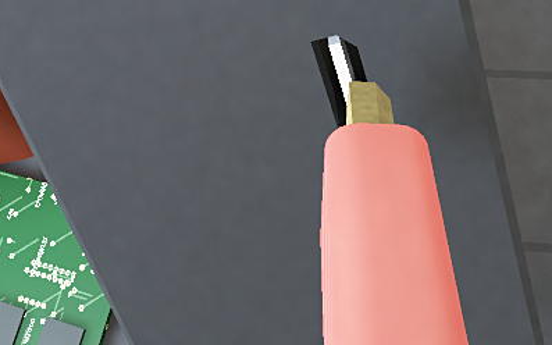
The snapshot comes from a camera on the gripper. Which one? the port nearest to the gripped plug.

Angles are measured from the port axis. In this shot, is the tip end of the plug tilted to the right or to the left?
It's tilted to the right.

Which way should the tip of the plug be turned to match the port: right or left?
Left

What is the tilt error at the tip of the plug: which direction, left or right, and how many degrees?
Right, 3°

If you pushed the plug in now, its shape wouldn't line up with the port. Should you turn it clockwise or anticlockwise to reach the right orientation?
Turn it anticlockwise.

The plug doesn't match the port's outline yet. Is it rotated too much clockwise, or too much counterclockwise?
It's rotated too much clockwise.

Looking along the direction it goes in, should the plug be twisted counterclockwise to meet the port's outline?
Yes.

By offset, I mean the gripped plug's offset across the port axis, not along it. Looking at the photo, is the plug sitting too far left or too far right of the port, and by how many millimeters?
Too far right, 1 mm
